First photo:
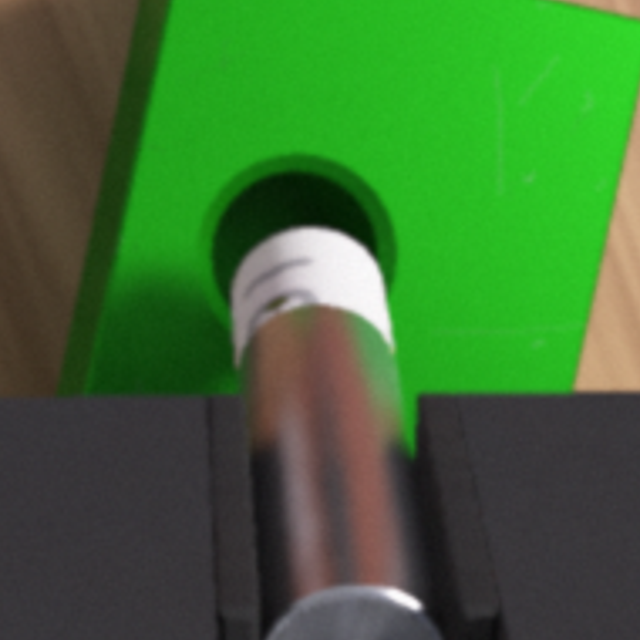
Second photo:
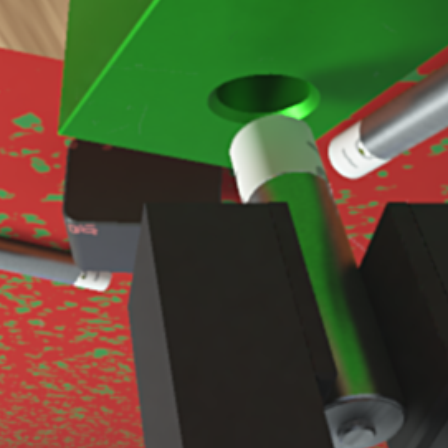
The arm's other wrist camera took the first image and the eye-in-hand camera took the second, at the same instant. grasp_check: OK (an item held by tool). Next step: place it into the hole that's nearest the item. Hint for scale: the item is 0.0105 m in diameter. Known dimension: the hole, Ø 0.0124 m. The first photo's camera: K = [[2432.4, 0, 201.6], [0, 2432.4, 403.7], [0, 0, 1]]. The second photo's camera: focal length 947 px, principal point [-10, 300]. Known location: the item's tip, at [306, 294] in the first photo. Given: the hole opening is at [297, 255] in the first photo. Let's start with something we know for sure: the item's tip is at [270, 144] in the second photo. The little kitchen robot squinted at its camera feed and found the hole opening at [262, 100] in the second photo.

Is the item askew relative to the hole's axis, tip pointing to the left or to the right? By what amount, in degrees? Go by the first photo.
right, 5°

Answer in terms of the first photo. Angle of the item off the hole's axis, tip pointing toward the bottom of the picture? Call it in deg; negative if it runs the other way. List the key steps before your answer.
Tip at [306, 294]
30 mm back along its center line: [335, 528]
If it were straight, that would be at [389, 309]
The difference has a component of 223.0 px toward the bottom of the picture
At about 17.03 px/mm, that's 223.0 / 17.03 = 13.1 mm
Its rear end leans asin(13.1 / 30) = 26° that way, so its tip points toward the top of the picture
So: -26

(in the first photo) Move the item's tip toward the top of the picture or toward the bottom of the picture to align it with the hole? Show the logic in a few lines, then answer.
Tip at [306, 294], hole at [297, 255]
Gap along the axis ≈ 7.6 mm
Pushed straight in, it lands at [290, 291]
Its miss has a component of 35.5 px toward the bottom of the picture
Scale that way ≈ 13.71 px/mm
Offset = 35.5 / 13.71 = 2.6 mm
So: up
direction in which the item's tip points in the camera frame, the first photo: [-0.02, -0.50, 0.86]
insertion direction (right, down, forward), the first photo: [-0.12, -0.07, 0.99]
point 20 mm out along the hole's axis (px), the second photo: [258, 239]
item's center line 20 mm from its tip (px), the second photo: [303, 254]
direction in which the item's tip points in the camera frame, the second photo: [0.00, -0.76, 0.65]
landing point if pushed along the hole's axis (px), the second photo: [272, 92]

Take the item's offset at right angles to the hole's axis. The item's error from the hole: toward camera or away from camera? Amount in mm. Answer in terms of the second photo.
Toward camera, 2.4 mm.

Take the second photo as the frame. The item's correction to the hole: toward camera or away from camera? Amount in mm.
Away from camera, 2.4 mm.
